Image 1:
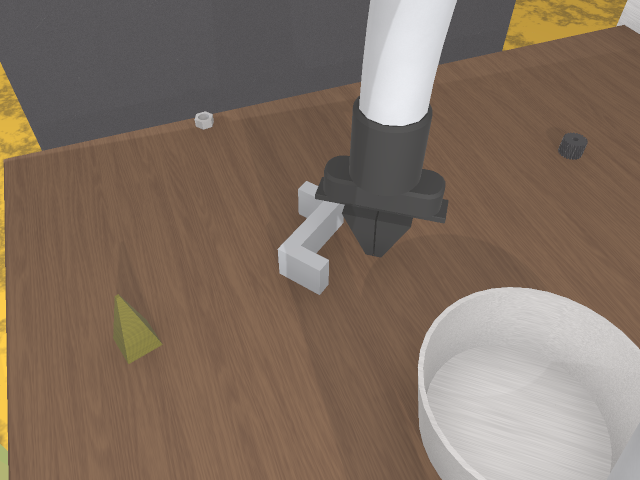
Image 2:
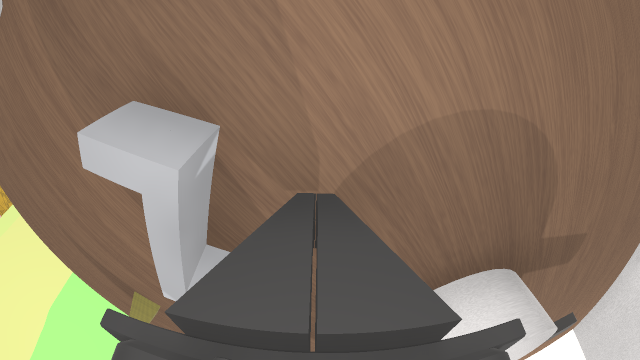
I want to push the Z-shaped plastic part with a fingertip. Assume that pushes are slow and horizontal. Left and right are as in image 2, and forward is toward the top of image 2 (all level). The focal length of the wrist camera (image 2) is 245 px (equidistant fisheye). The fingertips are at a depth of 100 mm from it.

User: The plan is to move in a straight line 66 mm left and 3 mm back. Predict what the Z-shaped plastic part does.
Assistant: It slides, and turns counterclockwise by about 20° (seen from above).

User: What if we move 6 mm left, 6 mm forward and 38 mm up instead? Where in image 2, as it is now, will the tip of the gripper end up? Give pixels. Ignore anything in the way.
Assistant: (293, 275)
